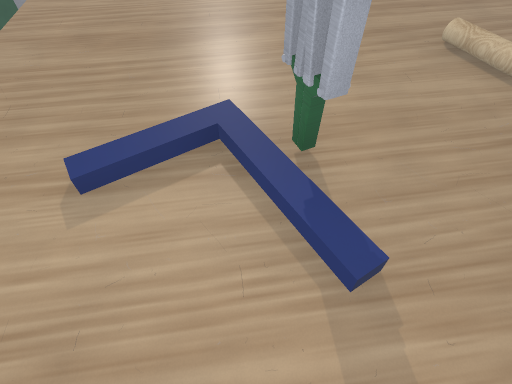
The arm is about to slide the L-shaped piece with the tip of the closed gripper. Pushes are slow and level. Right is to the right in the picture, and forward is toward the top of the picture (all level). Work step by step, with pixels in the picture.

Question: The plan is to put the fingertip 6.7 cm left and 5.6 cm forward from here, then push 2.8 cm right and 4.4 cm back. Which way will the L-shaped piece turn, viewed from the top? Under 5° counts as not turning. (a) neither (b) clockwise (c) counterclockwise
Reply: Center of mass: (224, 164)
Path: (215, 97) to (248, 131)
Looking along the push, its line passes 3.1 cm left of the center of mass.
Pushing on the left turns it clockwise.
Answer: b
